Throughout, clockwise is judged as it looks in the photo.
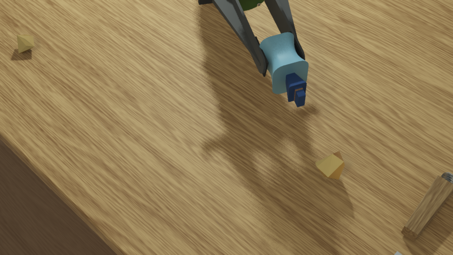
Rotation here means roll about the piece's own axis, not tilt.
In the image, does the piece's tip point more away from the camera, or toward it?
Toward
